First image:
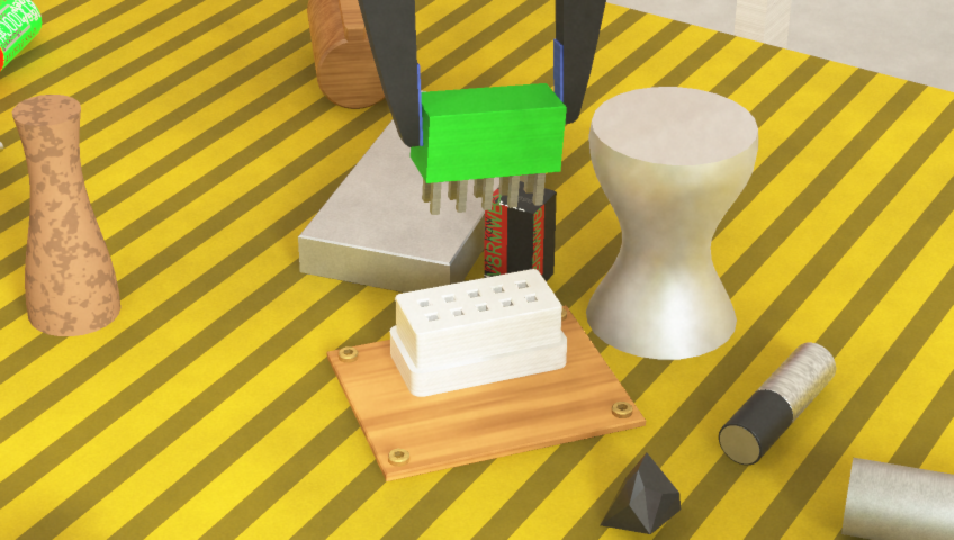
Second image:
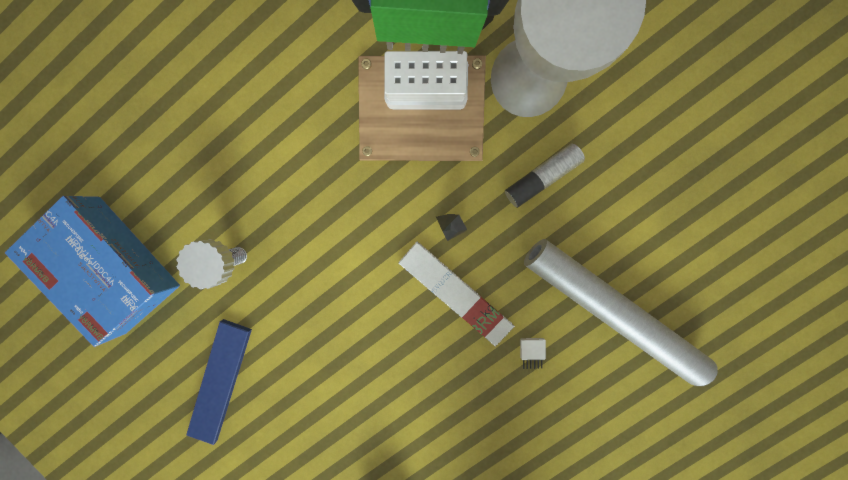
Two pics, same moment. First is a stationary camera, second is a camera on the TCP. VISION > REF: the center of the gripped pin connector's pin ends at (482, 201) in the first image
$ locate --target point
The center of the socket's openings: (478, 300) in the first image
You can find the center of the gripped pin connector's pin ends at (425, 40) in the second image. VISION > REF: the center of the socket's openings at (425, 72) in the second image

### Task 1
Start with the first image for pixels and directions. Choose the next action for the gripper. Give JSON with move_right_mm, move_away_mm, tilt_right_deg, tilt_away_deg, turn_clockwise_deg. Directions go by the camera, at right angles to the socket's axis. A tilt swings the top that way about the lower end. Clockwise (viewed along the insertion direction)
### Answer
{"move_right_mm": -1.0, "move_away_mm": 0.1, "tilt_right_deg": -3, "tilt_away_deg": -3, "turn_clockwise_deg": -2}
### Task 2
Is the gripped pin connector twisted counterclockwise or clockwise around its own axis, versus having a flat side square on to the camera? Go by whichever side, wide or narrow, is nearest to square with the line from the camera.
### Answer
counterclockwise
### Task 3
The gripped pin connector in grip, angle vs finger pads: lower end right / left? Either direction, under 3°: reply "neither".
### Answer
left
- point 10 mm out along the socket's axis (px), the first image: (478, 272)
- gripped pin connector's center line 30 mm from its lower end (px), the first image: (489, 109)
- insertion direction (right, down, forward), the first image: [0.00, 0.84, 0.54]
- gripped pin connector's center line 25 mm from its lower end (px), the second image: (428, 1)
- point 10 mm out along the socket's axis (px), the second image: (425, 64)
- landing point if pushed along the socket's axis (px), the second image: (427, 73)
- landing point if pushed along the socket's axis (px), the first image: (481, 300)
